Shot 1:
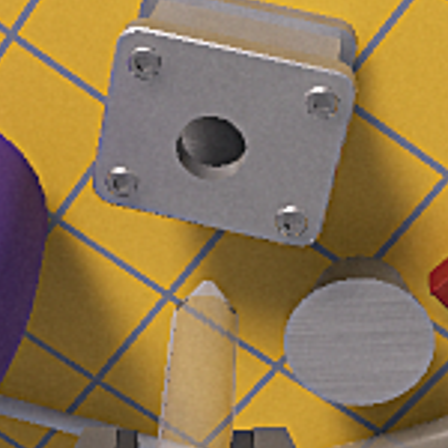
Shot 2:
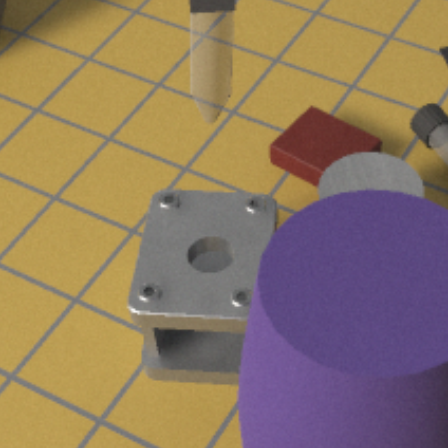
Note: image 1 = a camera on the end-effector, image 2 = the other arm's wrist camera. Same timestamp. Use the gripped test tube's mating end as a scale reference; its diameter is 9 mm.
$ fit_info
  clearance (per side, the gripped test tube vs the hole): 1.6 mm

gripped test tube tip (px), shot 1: (207, 286)
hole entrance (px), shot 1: (211, 148)
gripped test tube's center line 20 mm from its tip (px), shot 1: (200, 377)
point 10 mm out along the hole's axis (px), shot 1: (203, 172)
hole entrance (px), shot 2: (211, 254)
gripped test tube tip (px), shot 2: (210, 120)
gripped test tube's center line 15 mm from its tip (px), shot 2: (211, 64)
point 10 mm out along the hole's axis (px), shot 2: (207, 228)
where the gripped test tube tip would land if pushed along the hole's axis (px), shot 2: (223, 239)
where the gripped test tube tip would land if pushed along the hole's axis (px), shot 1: (236, 168)
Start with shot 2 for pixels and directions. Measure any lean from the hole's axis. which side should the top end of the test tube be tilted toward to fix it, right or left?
left
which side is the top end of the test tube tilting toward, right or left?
right
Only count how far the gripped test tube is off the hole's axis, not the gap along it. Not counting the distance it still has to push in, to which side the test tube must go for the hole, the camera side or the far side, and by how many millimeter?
To the camera side, 4.4 mm.
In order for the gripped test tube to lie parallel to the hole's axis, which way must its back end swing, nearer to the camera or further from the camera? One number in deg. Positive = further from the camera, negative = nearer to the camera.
-4
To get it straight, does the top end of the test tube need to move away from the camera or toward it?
Toward
